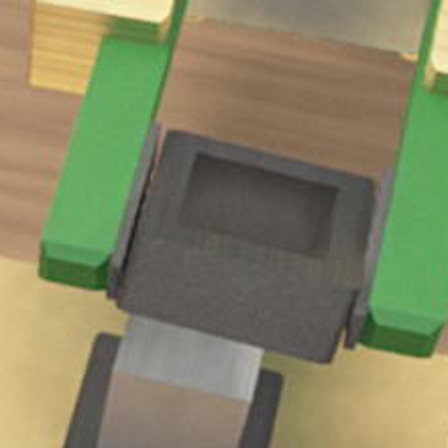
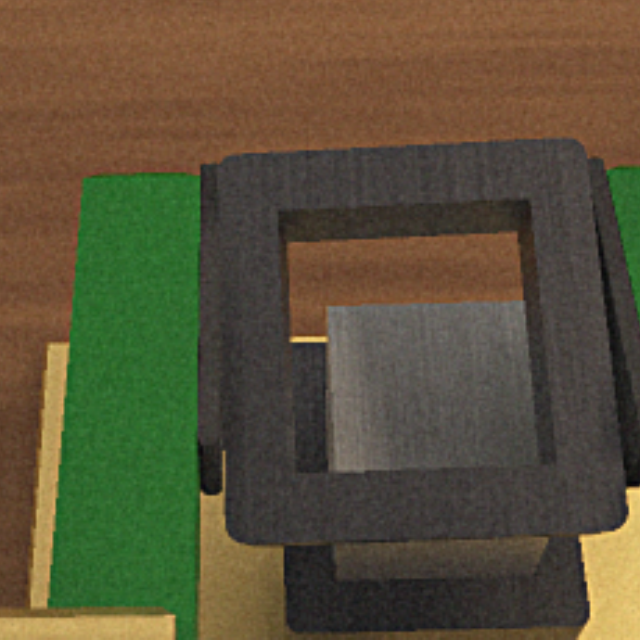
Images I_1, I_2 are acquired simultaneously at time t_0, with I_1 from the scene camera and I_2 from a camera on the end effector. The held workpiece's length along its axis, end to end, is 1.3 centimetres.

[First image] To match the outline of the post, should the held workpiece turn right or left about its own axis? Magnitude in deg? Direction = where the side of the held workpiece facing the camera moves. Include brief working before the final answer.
Across its leading end, its midline runs from (129, 253) to (340, 309)
Matched to the post, that would run from (129, 253) to (340, 309)
So it's rolled about 0°
=> 0°
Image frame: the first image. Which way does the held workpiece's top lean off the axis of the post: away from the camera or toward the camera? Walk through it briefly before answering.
Leading end at (234, 281)
10 mm back along its center line: (253, 222)
If it were straight, that would be at (247, 233)
The difference has a component of 13.0 px away from the camera
At about 5.19 px/mm, that's 13.0 / 5.19 = 2.5 mm
Its top leans asin(2.5 / 10) = 14° that way, so its leading end points toward the camera
=> away
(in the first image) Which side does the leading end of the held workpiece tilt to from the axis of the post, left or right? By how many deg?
left, 3°
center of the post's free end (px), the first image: (194, 335)
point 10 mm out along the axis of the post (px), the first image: (206, 290)
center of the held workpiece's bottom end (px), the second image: (409, 354)
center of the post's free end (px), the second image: (439, 403)
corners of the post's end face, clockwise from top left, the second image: (327, 306), (532, 300), (561, 509), (337, 515)
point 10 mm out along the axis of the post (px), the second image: (447, 362)
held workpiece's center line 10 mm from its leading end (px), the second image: (411, 337)
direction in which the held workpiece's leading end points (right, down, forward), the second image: [0.08, 0.38, 0.92]
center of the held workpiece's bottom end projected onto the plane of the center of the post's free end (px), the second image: (402, 407)
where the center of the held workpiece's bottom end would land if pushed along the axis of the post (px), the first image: (218, 339)
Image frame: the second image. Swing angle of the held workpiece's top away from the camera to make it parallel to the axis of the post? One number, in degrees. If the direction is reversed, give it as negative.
15
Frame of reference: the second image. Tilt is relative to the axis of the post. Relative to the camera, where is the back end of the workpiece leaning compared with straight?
Toward the camera
